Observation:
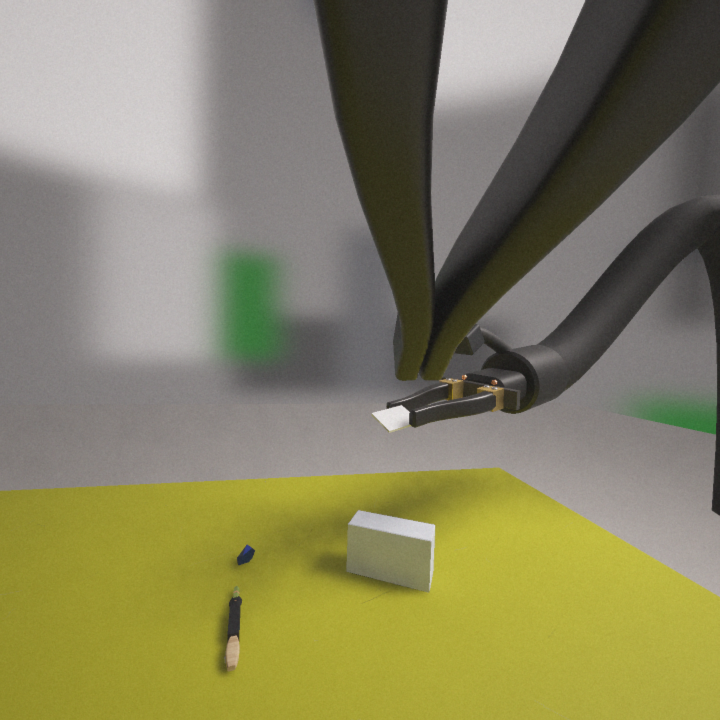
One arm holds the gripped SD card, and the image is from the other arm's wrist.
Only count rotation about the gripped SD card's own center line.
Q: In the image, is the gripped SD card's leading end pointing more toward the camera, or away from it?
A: toward
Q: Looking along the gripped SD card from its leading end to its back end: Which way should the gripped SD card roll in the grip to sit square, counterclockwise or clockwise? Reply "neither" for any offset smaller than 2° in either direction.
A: counterclockwise
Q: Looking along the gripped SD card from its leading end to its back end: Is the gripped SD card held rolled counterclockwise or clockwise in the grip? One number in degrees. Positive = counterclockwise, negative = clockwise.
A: -20
